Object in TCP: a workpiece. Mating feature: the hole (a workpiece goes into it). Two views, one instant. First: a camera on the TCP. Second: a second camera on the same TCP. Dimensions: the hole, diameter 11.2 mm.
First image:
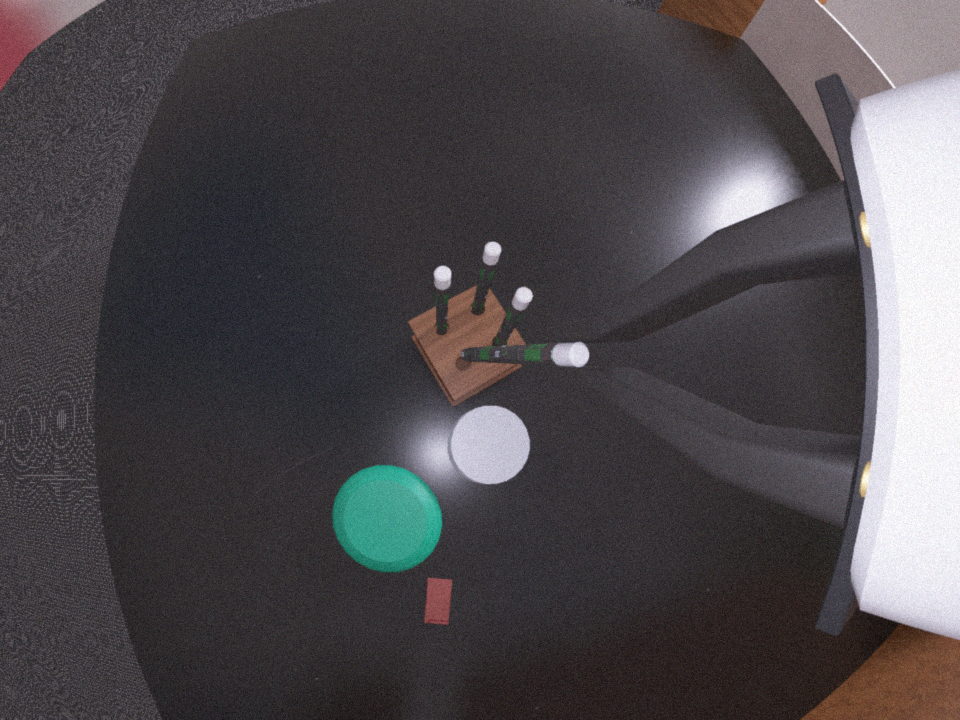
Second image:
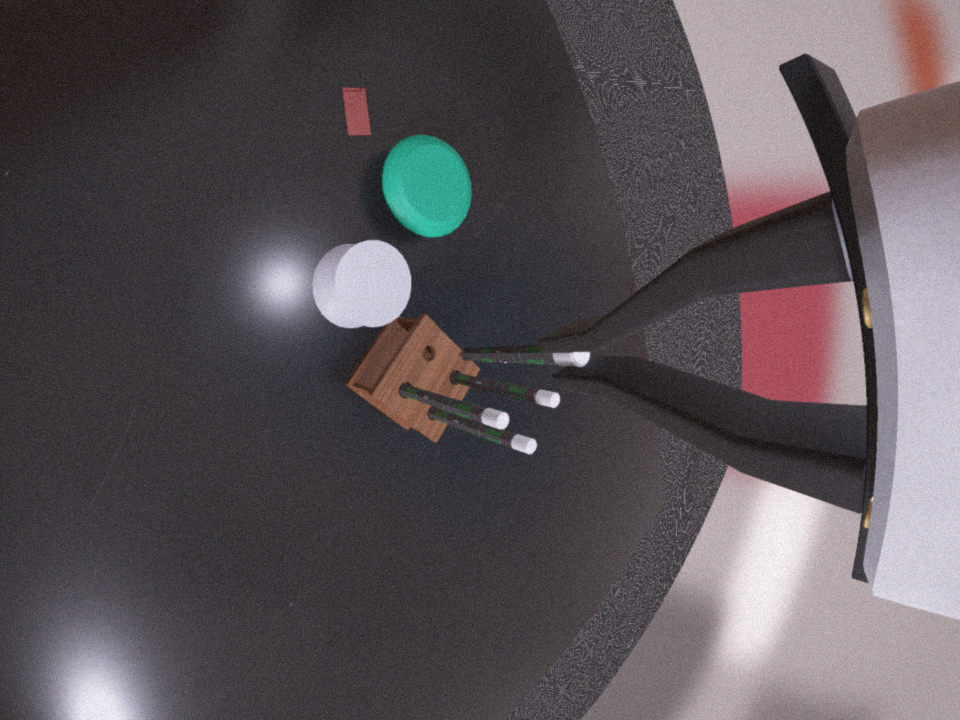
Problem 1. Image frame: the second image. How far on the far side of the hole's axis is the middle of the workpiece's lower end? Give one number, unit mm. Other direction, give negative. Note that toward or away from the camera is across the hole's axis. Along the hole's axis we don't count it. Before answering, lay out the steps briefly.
The second image: leading end at (459, 354), hole at (429, 353)
The first image: leading end at (458, 354), hole at (463, 363)
Let g be the gap along the axis, d the offset away from the second image's camera, and s the offset downward in the second image
s ≈ -2.6 mm
In the second image it looks 18.9 mm out along the axis: 0.59 g + 0.81 d + 0.01 s = 18.9
In the first image it looks -4.1 mm across the axis (right is positive): -0.95 d + 0.3 s = -4.1
Solving: g = 27.3 mm, d = 3.5 mm
So: 3.5
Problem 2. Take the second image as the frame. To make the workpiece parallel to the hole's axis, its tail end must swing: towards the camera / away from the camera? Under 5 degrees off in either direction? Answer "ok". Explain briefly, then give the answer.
If it were straight, the workpiece would be seen about 40° from end-on
It's seen about 19° from end-on
Its tail end leans 40 - 19 = 21° towards the camera, so its leading end points away from the camera
So: Away
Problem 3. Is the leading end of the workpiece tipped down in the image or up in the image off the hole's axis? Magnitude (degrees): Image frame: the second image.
Down, 3 degrees
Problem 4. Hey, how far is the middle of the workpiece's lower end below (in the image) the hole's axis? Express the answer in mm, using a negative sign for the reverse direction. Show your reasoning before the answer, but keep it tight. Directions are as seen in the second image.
Leading end at (459, 354), hole at (429, 353)
Gap along the axis ≈ 27.5 mm
Pushed straight in, it lands at (433, 350)
Its miss has a component of 3.8 px up in the image
Scale that way ≈ 1.45 px/mm
Offset = 3.8 / 1.45 = 2.6 mm
So: -2.6
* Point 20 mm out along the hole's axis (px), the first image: (464, 356)
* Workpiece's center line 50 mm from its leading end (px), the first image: (489, 354)
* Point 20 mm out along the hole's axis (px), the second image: (447, 356)
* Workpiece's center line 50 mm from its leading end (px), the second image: (490, 354)
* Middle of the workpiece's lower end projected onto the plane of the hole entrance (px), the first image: (456, 364)
